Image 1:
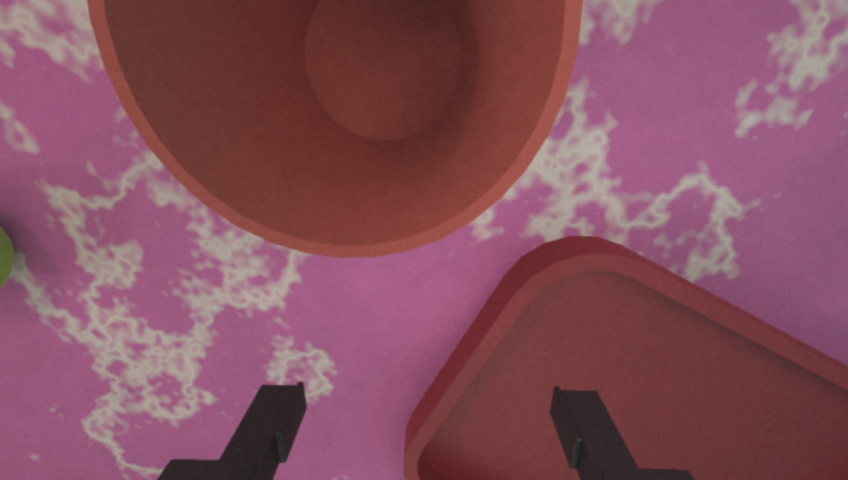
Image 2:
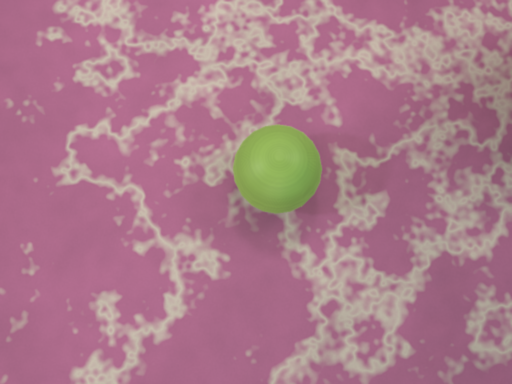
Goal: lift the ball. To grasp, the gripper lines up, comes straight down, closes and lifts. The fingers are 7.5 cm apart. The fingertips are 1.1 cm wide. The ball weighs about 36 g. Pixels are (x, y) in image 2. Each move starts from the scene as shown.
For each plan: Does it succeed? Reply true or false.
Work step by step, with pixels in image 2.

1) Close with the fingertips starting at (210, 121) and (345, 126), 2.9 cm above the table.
Way in: clear.
The fingers overlap it by 1.0 cm from their tips.
They only catch its edge, so the first finger pushes it aside.
Answer: false

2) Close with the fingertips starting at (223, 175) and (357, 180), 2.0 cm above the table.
Way in: clear.
The fingers overlap it by 2.8 cm from their tips.
Width at the pads: 4.8 cm
Once gripped, the pads press on it head-on.
Weight: about 36 g
Center of mass: (277, 169), 0.4 cm horizontally from the middle of where it's gripped
The pads can hold that.
Answer: true

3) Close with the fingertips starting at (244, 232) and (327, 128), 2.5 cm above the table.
Way in: clear.
The fingers overlap it by 2.3 cm from their tips.
Width at the pads: 4.7 cm
Once gripped, the pads press on it about 15° from head-on.
Weight: about 36 g
Center of mass: (277, 169), 0.8 cm horizontally from the middle of where it's gripped
The pads can hold that.
Answer: true
